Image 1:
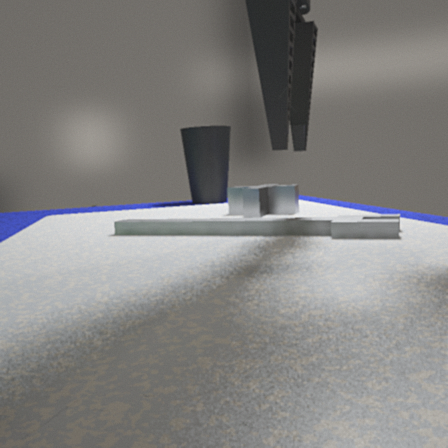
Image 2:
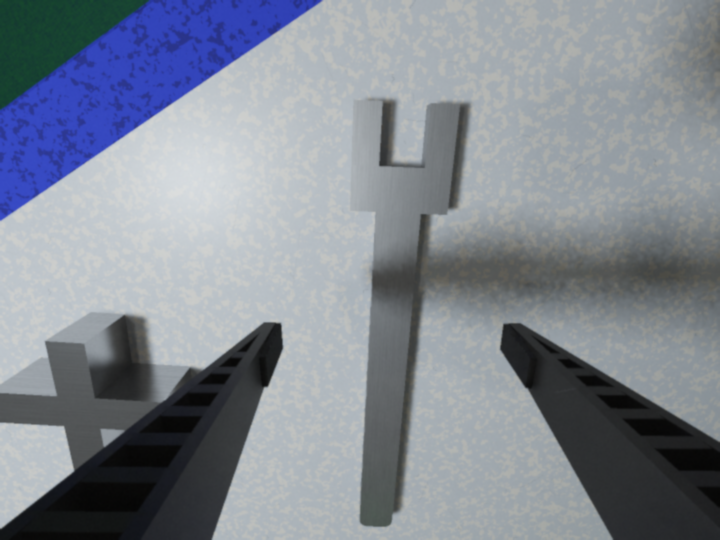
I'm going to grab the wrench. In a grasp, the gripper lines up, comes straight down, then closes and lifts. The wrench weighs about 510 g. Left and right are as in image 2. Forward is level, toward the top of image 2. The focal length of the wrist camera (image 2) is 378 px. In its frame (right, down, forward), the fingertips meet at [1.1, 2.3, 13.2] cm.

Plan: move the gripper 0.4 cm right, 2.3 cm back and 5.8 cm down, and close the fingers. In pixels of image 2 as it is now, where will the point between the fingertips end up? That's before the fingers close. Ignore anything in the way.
[389, 321]

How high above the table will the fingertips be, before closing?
0.8 cm

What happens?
It's held firmly, and lifts cleanly.
